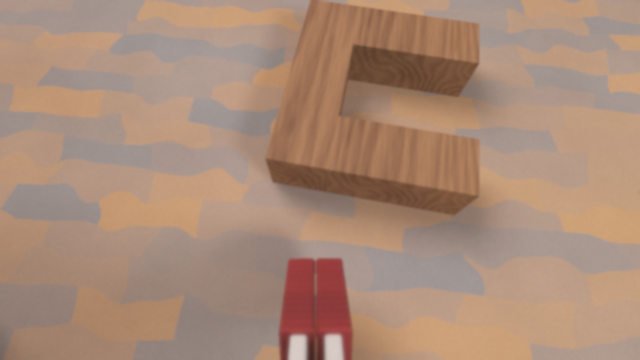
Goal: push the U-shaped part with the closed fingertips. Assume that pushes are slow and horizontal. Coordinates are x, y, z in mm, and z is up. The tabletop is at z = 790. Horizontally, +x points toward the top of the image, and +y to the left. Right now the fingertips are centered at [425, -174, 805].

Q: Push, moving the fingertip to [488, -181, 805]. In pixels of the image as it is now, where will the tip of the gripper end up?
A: [335, 115]

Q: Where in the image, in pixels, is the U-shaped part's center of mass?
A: [366, 99]

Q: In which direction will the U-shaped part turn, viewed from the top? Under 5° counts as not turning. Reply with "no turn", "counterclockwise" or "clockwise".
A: clockwise

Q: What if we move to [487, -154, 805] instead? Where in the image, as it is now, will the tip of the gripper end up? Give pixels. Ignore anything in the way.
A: [263, 119]
